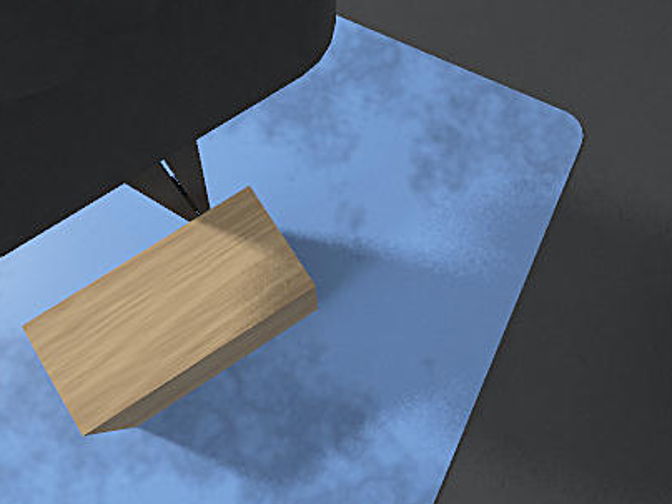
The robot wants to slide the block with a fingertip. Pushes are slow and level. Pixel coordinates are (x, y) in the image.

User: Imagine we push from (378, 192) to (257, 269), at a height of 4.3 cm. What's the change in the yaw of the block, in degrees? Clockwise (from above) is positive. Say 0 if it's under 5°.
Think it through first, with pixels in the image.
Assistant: In the image, it goes mostly left.
The center of mass is at (188, 316). Projected to the push's height, it's at (183, 313).
The push's line passes through the center of mass.
Pushing left, through the center of mass, slides it with almost no turn.
Answer: 0
